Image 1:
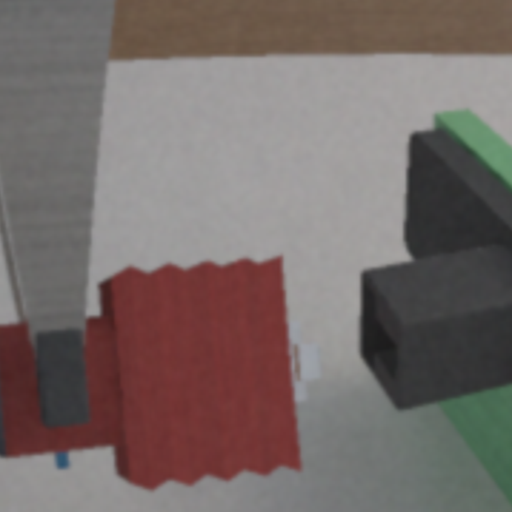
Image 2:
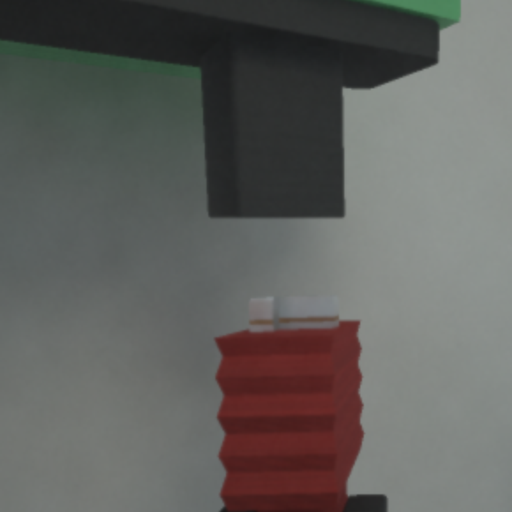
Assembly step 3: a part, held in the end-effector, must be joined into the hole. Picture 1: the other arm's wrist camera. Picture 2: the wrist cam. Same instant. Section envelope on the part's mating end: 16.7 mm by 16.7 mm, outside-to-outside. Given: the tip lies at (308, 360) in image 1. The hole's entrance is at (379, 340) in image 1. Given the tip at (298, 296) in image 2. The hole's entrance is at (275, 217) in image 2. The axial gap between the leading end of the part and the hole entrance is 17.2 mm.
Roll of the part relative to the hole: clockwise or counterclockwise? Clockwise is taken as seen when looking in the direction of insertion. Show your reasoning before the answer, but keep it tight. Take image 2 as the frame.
Across its tip, its midline runs from (262, 297) to (334, 295)
Matched to the hole, that would run from (262, 297) to (331, 295)
So it's rolled about 34° counterclockwise
=> counterclockwise

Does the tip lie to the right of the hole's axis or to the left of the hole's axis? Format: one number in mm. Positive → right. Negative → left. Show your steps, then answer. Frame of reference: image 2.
Tip at (298, 296), hole at (275, 217)
Gap along the axis ≈ 17.2 mm
Pushed straight in, it lands at (295, 217)
Its miss has a component of 20.5 px right
Scale that way ≈ 4.75 px/mm
Offset = 20.5 / 4.75 = 4.3 mm
=> 4.3

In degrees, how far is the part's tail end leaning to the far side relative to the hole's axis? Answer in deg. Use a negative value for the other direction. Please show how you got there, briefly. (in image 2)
Tip at (298, 296)
30 mm back along its center line: (302, 430)
If it were straight, that would be at (302, 426)
The difference has a component of 5.5 px to the near side
At about 1.58 px/mm, that's 5.5 / 1.58 = 3.5 mm
Its tail end leans asin(3.5 / 30) = 7° that way, so its tip points to the far side
=> -7
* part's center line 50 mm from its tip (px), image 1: (62, 385)
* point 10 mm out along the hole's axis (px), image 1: (334, 350)
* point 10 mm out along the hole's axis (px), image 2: (277, 264)
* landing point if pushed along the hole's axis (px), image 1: (386, 343)
